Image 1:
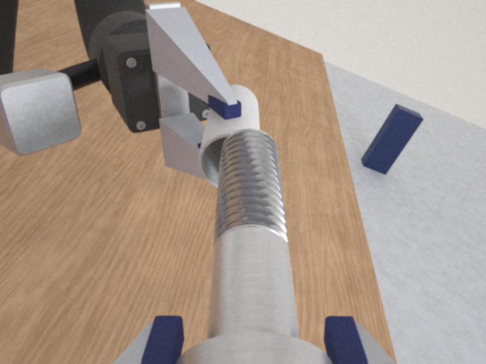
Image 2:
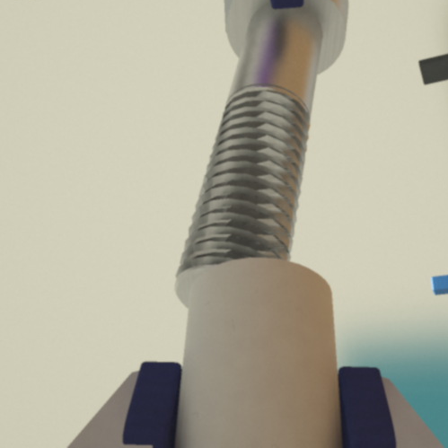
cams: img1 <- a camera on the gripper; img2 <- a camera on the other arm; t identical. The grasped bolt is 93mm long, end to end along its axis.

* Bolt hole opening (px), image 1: [229, 163]
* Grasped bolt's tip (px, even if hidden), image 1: [249, 151]
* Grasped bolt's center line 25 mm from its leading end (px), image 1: [250, 198]
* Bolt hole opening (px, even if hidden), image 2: [260, 294]
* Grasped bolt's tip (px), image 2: [227, 300]
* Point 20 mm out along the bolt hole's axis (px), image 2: [262, 198]
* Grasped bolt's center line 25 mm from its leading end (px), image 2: [250, 191]
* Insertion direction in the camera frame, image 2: [-0.03, 0.76, -0.65]
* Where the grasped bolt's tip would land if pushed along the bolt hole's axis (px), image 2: [226, 314]
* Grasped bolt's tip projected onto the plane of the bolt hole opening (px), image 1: [249, 148]

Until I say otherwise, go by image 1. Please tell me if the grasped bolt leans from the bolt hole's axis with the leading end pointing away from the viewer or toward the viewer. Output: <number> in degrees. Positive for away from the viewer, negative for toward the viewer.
-8

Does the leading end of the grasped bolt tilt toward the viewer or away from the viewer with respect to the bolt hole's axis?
Toward

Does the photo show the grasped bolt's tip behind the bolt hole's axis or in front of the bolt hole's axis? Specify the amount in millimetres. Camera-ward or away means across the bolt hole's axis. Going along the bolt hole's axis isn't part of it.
6 mm in front

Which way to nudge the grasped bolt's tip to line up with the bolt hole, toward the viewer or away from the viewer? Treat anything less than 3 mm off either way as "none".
Away
